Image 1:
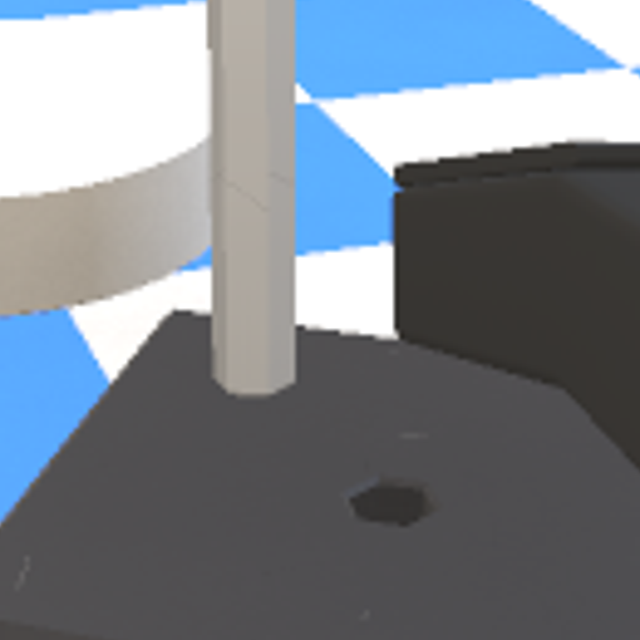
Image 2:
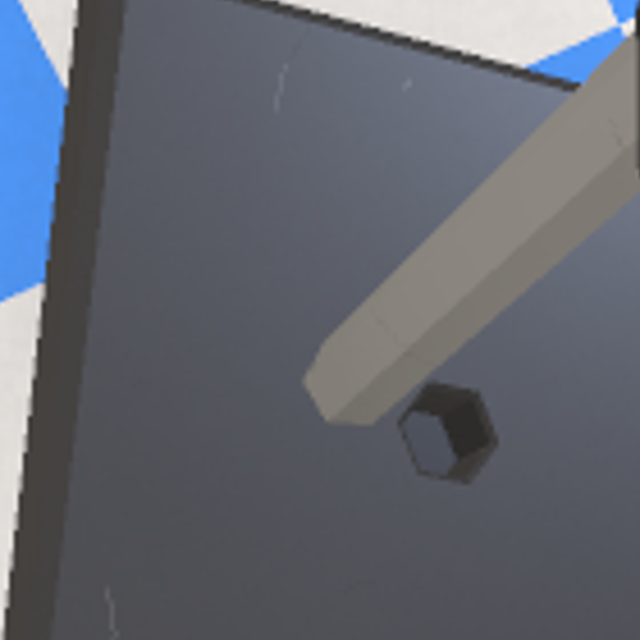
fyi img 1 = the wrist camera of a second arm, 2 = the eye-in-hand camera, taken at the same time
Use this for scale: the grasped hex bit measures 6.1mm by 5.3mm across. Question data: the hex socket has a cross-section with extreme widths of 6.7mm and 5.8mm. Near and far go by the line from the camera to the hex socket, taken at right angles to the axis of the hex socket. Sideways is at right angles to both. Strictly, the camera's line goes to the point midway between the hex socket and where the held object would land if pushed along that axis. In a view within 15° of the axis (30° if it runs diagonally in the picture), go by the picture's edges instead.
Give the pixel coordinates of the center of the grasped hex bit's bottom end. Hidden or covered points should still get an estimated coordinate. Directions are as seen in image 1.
[254, 383]

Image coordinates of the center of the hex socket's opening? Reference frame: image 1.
[392, 500]

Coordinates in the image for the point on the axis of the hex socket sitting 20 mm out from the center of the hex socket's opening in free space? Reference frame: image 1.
[399, 253]

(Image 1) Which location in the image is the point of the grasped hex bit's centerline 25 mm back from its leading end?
[251, 51]

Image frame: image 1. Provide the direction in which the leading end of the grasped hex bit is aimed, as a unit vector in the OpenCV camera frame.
[-0.01, 0.93, 0.37]

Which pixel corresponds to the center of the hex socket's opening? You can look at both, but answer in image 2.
[448, 432]

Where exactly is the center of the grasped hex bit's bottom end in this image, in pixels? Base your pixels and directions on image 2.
[345, 386]

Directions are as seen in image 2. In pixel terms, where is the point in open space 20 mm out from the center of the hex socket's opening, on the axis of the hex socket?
[558, 375]

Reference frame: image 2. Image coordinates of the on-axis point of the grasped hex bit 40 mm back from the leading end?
[565, 179]

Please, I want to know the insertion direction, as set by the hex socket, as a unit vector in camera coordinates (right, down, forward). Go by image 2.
[-0.42, 0.01, 0.91]

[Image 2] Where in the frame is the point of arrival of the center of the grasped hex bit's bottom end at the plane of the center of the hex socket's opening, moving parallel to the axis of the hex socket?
[307, 410]

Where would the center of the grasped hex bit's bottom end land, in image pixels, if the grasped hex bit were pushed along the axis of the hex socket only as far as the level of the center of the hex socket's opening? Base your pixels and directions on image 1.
[255, 483]

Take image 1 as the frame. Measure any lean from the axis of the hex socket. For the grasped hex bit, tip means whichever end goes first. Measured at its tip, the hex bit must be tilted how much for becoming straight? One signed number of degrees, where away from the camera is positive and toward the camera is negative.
+4°

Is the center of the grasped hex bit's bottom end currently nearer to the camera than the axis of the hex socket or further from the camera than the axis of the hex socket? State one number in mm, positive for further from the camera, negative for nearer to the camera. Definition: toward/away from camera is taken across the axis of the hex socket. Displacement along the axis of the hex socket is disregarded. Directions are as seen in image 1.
2.3

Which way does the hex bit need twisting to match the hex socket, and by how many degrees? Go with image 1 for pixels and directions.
Clockwise, 8°

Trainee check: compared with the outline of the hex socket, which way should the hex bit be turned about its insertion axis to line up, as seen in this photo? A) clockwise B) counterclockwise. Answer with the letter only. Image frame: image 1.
A

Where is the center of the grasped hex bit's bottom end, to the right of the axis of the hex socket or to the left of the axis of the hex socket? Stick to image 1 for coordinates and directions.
left

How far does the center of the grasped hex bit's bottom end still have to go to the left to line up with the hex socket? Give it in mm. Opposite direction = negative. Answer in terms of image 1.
-10.2

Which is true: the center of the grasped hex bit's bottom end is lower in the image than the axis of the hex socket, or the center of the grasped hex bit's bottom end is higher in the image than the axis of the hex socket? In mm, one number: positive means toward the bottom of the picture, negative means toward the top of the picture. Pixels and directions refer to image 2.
-6.2

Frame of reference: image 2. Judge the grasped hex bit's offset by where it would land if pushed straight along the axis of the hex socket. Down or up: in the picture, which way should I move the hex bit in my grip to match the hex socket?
down
